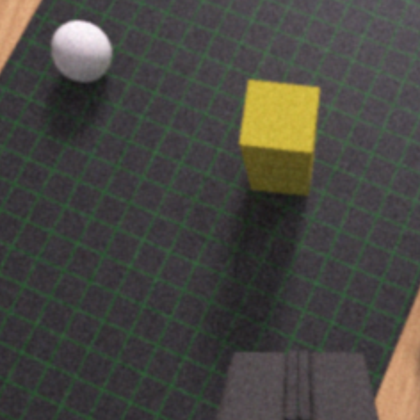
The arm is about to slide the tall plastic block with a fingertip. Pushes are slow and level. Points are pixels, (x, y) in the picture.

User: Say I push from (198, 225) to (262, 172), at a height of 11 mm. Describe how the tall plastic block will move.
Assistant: It slides along with almost no turn.
